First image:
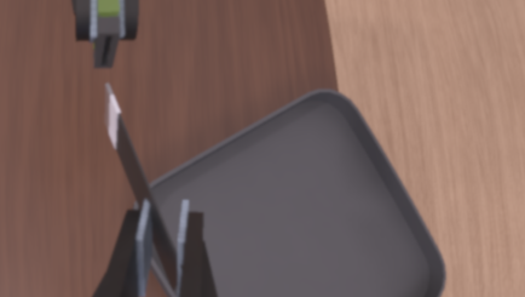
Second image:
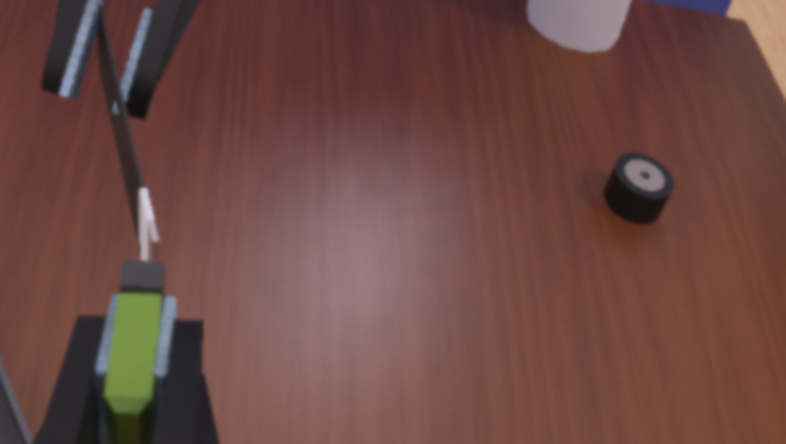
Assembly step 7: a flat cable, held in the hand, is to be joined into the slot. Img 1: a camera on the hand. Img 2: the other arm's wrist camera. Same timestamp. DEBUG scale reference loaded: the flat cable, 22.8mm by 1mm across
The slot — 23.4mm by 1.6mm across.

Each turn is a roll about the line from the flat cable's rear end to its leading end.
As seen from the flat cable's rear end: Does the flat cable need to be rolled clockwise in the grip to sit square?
no

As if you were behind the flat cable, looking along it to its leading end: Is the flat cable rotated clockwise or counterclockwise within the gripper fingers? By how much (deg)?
10.3° clockwise

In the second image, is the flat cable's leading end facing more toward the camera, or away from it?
toward

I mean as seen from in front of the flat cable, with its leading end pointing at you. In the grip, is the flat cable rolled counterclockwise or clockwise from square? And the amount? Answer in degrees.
10.3° counterclockwise
